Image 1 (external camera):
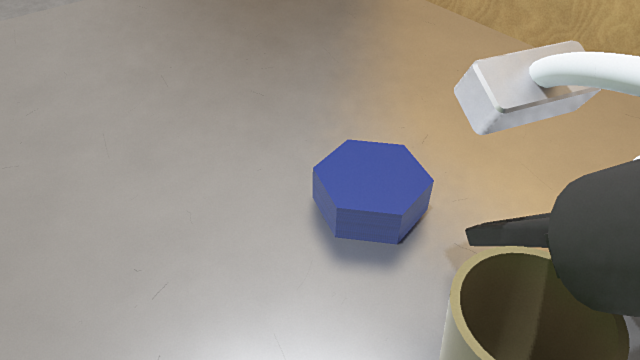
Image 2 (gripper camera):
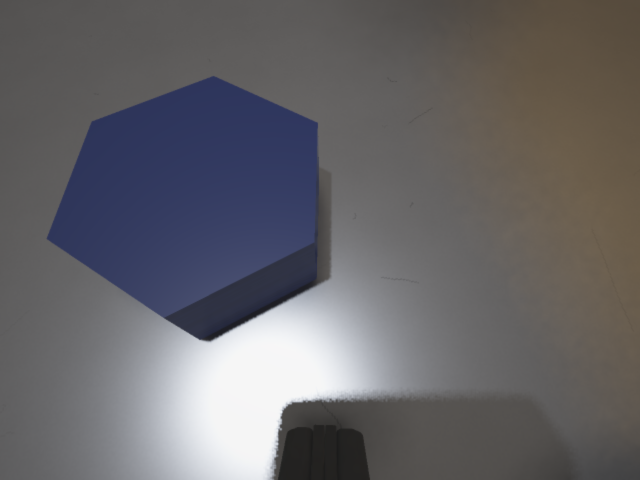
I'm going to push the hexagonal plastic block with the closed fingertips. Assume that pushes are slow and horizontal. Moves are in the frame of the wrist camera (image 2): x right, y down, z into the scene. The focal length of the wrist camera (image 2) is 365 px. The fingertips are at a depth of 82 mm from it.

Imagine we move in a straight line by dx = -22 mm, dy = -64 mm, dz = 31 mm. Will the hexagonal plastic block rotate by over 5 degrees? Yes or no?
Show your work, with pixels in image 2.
The push goes from (324, 444) to (252, 181).
In image 2, it goes mostly up.
The center of mass is at (207, 202). Projected to the push's height, it's at (199, 189).
The push's line passes right of the center of mass.
Pushing up, right of the center of mass, turns it counterclockwise.
Answer: Yes

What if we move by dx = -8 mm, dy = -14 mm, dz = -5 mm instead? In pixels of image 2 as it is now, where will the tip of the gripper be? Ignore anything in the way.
(285, 393)

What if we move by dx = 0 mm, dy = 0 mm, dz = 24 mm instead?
(323, 397)
